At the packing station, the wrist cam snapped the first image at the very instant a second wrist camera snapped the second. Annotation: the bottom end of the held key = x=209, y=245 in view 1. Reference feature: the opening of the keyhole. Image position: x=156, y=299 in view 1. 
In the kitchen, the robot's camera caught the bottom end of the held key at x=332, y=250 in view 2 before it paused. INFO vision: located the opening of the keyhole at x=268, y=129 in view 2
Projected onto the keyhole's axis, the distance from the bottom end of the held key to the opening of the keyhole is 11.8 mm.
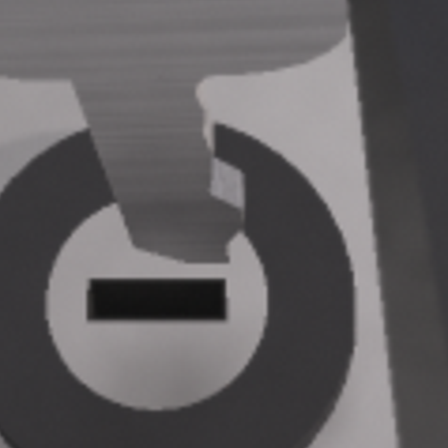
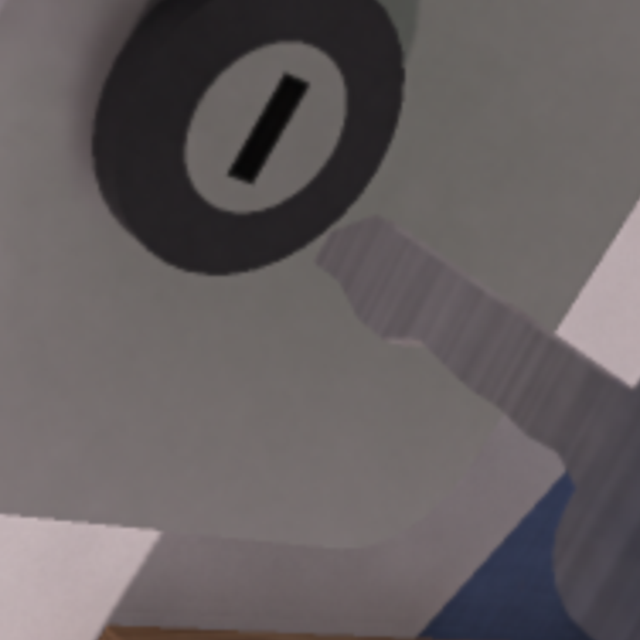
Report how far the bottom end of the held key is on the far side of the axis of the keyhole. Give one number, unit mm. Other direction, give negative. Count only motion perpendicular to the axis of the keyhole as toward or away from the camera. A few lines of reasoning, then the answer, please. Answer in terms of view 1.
View 1: leading end at x=209, y=245, keyhole at x=156, y=299
View 2: leading end at x=332, y=250, keyhole at x=268, y=129
Let g be the gap along the axis, d the offset away from view 1's camera, and s the offset to the right in view 1
s ≈ 3.8 mm
In view 1 it looks 2.7 mm out along the axis: 0.32 g + 0.95 d - 0.03 s = 2.7
In view 2 it looks 8.9 mm out along the axis: 0.73 g + 0.64 d + 0.24 s = 8.9
Solving: g = 11.8 mm, d = -1.0 mm
=> -1.0
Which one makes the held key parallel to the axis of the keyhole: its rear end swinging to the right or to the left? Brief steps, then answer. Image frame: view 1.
Leading end at x=209, y=245
30 mm back along its center line: x=147, y=44
If it were straight, that would be at x=189, y=45
The difference has a component of 41.0 px to the left
At about 19.14 px/mm, that's 41.0 / 19.14 = 2.1 mm
Its rear end leans asin(2.1 / 30) = 4° that way, so its leading end points to the right
=> Right
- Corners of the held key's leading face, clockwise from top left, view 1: x=188, y=227, x=229, y=226, x=230, y=262, x=188, y=263
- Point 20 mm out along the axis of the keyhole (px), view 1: x=139, y=188
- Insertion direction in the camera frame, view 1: [0.07, 0.54, 0.84]
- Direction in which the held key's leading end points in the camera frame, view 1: [0.14, 0.54, 0.83]
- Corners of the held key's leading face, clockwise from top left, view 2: x=329, y=232, x=350, y=238, x=334, y=268, x=314, y=262
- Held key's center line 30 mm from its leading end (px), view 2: x=616, y=455
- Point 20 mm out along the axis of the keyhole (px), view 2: x=432, y=267
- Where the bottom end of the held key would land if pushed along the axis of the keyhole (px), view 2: x=238, y=170
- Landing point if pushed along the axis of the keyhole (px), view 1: x=215, y=307
